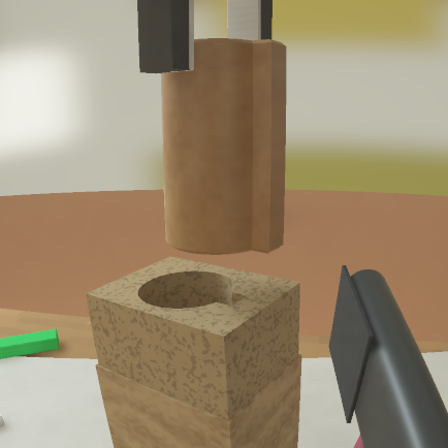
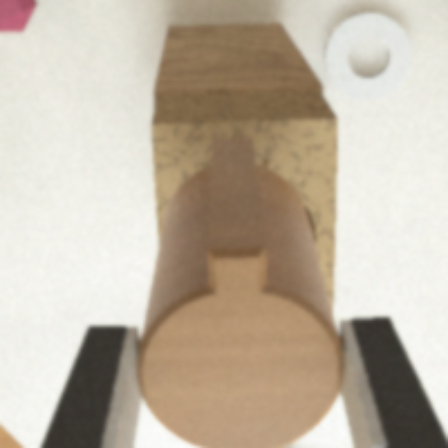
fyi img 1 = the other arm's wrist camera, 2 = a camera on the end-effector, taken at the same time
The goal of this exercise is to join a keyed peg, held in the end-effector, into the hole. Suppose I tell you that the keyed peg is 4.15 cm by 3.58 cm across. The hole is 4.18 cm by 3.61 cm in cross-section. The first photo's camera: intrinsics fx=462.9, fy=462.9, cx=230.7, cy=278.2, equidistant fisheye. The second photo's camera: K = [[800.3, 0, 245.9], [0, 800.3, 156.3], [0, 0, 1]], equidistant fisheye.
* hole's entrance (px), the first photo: (186, 288)
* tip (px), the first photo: (217, 240)
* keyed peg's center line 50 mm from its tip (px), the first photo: (215, 95)
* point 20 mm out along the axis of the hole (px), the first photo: (182, 236)
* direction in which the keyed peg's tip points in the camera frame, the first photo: [0.00, 0.94, 0.35]
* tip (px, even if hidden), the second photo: (235, 229)
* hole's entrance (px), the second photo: (251, 241)
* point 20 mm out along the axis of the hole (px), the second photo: (256, 274)
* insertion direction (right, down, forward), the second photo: [-0.06, -0.31, 0.95]
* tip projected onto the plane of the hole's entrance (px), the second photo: (232, 201)
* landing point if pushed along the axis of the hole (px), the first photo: (219, 289)

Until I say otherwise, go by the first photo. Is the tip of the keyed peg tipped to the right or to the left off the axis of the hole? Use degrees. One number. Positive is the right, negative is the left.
-2.2

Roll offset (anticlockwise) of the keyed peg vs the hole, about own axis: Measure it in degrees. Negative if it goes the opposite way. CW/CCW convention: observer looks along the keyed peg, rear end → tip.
0.3

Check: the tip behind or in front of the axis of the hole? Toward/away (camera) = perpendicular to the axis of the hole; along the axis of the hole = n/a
in front

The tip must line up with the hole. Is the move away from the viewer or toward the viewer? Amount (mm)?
away, 4 mm
